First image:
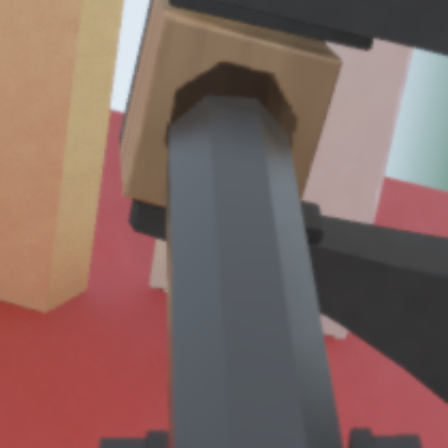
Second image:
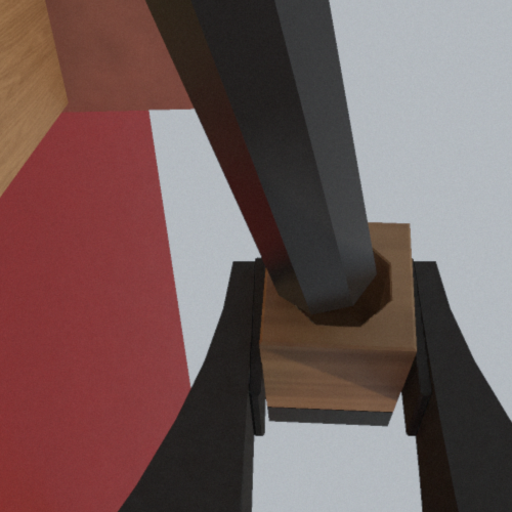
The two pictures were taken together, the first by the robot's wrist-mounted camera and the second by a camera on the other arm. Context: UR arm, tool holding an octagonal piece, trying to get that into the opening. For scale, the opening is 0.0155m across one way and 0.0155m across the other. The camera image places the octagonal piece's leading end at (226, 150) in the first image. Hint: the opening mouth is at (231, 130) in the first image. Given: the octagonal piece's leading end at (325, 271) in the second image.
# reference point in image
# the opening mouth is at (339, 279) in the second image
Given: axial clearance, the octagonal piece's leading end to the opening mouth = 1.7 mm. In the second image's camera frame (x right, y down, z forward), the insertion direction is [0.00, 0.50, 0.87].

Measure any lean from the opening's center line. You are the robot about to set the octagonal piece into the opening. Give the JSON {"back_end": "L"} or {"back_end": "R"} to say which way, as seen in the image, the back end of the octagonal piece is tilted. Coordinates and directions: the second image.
{"back_end": "L"}
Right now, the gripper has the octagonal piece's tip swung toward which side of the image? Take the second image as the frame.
Right
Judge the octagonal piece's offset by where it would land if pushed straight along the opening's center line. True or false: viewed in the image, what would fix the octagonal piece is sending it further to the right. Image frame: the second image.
True
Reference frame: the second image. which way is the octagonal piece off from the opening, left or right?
left
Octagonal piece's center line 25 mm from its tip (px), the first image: (234, 246)
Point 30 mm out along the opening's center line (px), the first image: (257, 193)
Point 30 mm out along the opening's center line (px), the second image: (354, 139)
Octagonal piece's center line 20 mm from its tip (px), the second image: (299, 186)
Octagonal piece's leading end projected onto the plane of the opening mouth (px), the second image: (325, 277)
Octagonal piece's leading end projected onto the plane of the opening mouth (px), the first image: (224, 147)
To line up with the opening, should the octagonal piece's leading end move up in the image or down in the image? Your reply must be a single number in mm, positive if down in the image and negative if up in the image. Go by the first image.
-2.0
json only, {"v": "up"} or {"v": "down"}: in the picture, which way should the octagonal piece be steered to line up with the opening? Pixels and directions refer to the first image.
{"v": "up"}
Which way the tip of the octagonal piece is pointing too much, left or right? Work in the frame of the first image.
It points too much to the right.
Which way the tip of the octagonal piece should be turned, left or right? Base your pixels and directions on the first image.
It should be turned to the left.
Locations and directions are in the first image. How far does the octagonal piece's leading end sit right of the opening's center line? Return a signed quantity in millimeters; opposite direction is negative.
-0.8
